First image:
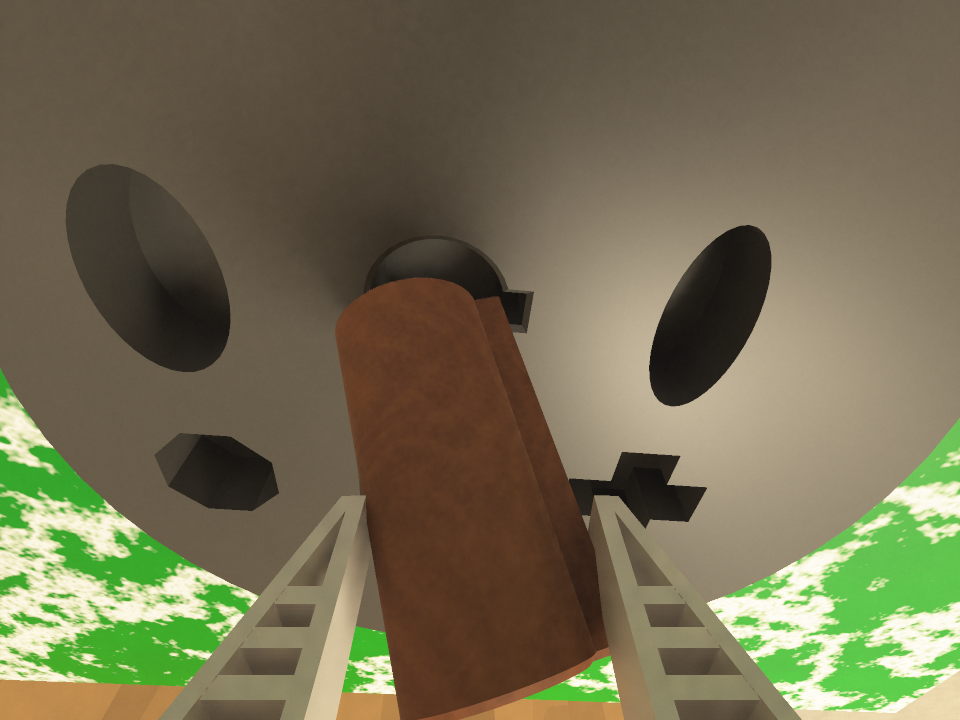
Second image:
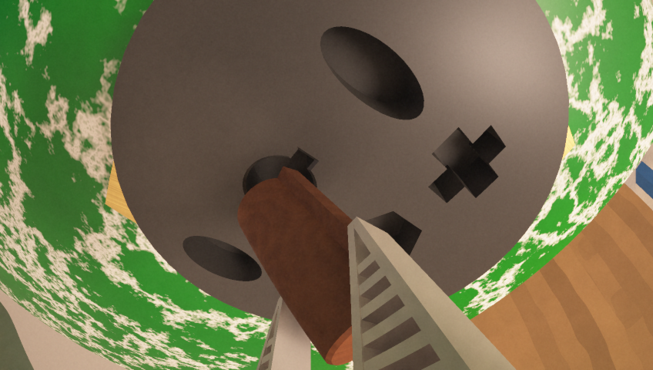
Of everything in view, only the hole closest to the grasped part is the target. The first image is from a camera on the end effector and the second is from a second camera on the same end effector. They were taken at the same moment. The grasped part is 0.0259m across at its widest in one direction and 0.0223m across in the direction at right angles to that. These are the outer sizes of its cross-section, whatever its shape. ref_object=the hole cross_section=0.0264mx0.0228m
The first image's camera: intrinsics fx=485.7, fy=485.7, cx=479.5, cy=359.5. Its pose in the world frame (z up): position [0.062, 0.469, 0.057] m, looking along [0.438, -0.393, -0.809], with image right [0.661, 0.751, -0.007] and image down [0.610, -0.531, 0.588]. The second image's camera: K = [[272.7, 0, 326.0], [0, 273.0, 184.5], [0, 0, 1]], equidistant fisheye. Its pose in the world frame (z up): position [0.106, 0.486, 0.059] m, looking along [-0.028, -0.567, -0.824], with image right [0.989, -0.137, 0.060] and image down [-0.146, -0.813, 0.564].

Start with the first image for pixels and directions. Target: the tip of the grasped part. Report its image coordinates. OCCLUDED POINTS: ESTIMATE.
(406, 321)
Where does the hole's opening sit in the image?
(436, 305)
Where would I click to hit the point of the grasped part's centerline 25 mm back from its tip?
(445, 470)
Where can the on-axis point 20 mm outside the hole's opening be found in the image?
(425, 378)
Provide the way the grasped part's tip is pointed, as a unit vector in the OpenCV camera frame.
[-0.28, -0.84, 0.47]
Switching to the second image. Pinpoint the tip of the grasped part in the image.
(269, 208)
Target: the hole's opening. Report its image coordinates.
(279, 188)
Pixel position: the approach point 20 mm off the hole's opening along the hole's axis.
(273, 231)
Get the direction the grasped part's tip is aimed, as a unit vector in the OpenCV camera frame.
[-0.54, -0.46, 0.70]
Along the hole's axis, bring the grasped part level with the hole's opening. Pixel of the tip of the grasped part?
(271, 196)
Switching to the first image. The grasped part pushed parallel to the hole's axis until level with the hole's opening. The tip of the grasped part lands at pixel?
(411, 301)
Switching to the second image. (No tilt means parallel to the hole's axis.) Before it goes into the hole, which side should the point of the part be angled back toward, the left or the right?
It should be angled back toward the right.
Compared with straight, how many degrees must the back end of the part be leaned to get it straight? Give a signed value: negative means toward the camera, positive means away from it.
+8°
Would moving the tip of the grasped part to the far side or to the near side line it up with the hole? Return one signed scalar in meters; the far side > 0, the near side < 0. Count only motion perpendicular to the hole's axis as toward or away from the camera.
-0.0037
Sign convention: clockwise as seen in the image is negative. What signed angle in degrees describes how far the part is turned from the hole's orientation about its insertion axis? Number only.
5
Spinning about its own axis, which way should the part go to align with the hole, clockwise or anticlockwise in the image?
It should go clockwise.
